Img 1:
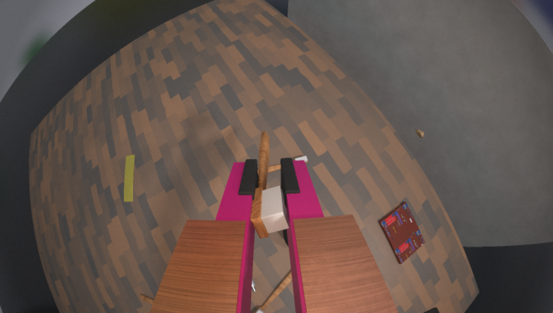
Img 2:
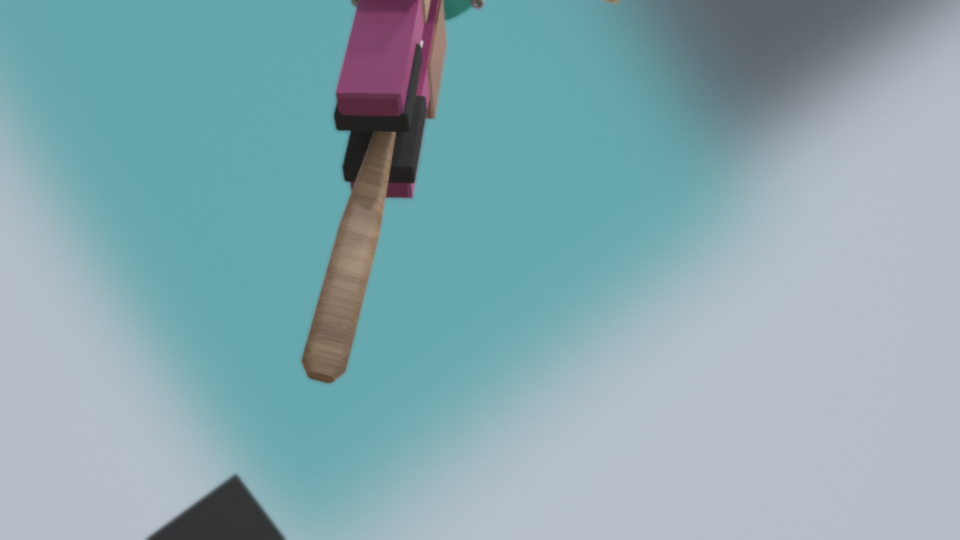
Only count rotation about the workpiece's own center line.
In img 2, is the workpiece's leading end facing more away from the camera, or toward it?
Toward
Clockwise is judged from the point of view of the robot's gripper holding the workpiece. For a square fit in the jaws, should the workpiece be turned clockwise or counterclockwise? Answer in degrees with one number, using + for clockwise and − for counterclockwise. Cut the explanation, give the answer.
16
